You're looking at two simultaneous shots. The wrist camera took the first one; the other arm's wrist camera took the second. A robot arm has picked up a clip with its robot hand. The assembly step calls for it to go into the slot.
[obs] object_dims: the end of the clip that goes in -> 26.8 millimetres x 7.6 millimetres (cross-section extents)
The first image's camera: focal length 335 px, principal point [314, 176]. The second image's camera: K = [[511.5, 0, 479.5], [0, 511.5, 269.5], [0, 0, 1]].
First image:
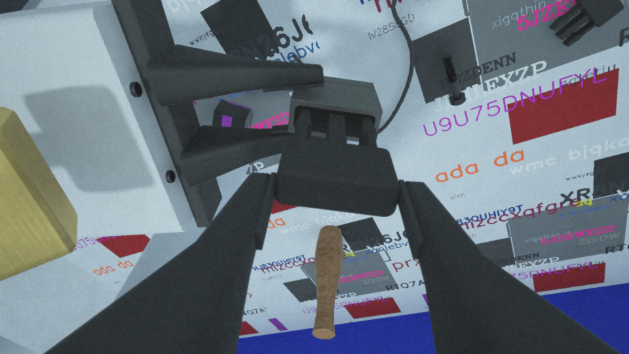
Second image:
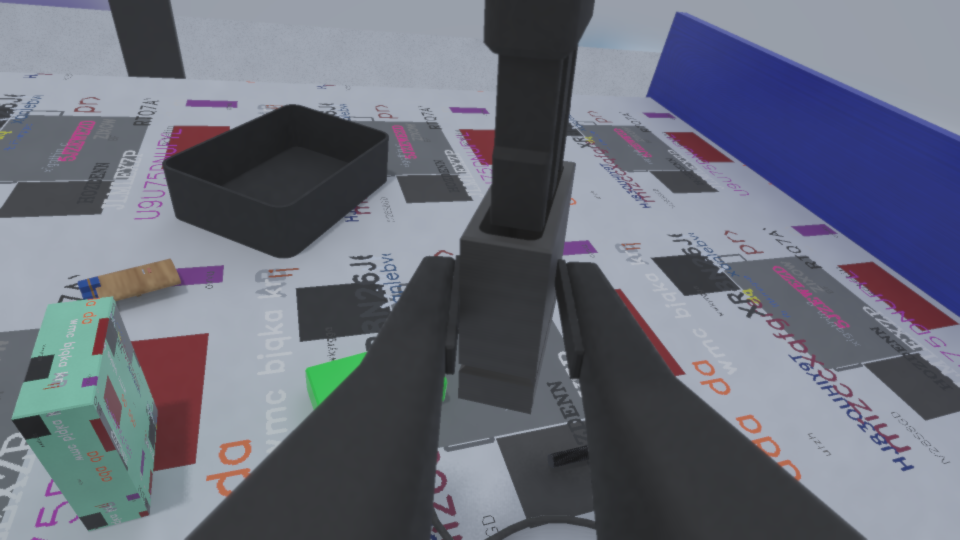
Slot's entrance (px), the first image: [334, 122]
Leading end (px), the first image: [335, 124]
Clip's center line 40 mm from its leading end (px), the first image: [336, 189]
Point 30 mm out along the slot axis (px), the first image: [335, 166]
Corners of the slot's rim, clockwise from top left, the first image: [295, 104], [376, 115], [370, 139], [292, 128]
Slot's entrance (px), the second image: [526, 193]
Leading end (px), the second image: [530, 192]
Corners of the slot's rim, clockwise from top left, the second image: [515, 157], [565, 163], [540, 242], [475, 232]
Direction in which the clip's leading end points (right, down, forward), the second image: [-0.03, 0.82, 0.57]
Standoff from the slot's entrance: 0.0002 m
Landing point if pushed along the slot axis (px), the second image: [530, 193]
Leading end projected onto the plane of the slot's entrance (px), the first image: [335, 124]
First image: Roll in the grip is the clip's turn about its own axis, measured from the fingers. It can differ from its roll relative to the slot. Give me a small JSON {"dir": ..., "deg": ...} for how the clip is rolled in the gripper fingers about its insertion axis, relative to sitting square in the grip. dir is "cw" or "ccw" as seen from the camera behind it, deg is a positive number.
{"dir": "cw", "deg": 5}
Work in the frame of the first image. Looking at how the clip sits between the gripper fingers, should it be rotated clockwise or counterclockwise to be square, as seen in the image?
Counterclockwise
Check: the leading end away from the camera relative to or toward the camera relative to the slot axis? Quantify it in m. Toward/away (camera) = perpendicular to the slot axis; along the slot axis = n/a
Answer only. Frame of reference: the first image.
Away, 0.0006 m
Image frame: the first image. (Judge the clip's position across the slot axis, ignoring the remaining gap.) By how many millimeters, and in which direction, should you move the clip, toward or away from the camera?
0.6 mm toward the camera
